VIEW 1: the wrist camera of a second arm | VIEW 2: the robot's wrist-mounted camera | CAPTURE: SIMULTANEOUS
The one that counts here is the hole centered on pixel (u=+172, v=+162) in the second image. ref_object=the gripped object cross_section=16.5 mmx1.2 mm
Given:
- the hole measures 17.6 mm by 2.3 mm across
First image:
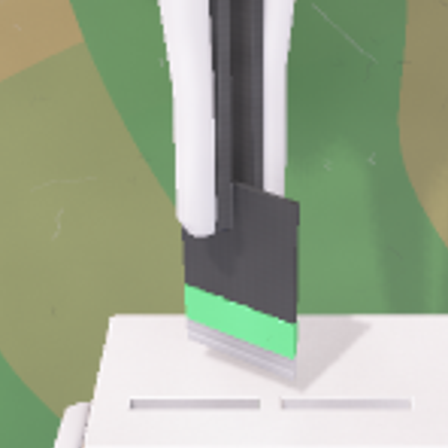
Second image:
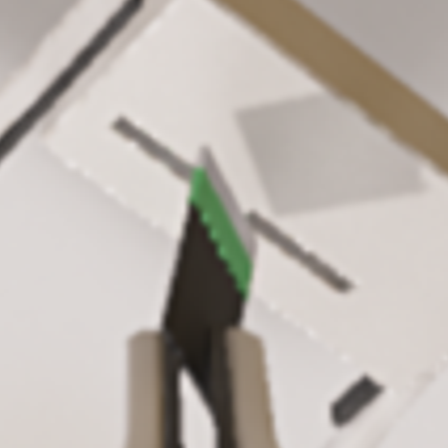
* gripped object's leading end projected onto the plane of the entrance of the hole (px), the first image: (241, 385)
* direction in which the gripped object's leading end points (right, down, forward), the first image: [0.00, 0.80, 0.59]
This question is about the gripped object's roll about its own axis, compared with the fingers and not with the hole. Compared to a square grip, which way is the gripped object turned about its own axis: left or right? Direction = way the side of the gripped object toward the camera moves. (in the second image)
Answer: left
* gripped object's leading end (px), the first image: (241, 356)
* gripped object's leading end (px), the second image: (229, 196)
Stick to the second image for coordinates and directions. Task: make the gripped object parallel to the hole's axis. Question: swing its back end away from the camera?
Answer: no
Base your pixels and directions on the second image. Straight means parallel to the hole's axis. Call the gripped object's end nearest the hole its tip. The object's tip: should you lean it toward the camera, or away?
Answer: away
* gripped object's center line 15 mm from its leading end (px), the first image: (239, 273)
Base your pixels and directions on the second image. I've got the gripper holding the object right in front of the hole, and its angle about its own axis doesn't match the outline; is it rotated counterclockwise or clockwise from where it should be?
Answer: It's rotated 28.2° clockwise from where it should be.
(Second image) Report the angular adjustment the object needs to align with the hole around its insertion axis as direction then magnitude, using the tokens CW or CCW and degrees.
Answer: CCW 28.2
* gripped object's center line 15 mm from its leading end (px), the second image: (211, 283)
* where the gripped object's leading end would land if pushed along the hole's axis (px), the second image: (231, 172)
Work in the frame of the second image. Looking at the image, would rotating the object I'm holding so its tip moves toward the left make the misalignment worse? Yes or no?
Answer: No
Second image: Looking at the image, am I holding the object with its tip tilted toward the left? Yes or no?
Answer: No
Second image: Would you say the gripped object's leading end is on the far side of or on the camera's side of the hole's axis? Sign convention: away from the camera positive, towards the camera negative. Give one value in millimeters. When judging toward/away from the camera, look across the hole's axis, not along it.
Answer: 0.7
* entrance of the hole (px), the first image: (194, 402)
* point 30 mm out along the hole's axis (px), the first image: (186, 210)
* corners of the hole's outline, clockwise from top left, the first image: (130, 397), (258, 397), (258, 408), (128, 408)
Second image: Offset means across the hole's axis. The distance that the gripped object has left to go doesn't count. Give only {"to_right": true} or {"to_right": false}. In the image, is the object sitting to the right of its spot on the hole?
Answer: {"to_right": true}
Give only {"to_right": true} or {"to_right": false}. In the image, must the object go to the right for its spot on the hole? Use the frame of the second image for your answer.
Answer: {"to_right": false}
